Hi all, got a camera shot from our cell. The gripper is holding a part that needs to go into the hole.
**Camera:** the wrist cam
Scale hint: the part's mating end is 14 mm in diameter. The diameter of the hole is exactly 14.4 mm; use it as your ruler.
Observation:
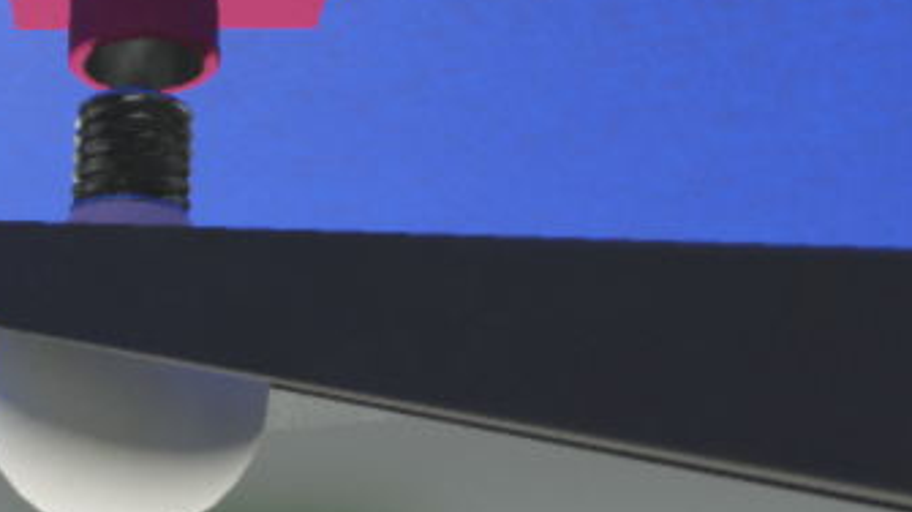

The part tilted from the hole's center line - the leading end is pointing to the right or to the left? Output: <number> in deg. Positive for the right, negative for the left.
2.8
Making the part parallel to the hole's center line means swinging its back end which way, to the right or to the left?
right
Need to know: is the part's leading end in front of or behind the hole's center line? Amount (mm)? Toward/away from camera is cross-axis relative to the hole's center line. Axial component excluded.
behind, 1 mm
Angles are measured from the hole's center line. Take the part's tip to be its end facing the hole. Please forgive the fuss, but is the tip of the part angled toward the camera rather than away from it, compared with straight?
No
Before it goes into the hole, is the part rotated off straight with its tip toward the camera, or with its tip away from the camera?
It's rotated with its tip away from the camera.
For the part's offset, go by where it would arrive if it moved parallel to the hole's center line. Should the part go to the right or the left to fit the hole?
It should go to the right.
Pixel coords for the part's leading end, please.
(135, 111)
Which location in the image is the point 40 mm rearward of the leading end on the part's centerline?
(118, 458)
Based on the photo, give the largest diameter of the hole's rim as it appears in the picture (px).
123 px
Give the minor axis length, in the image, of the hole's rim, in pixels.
52 px
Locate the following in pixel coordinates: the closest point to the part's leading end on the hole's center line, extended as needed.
(144, 108)
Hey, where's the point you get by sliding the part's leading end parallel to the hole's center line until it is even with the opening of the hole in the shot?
(134, 70)
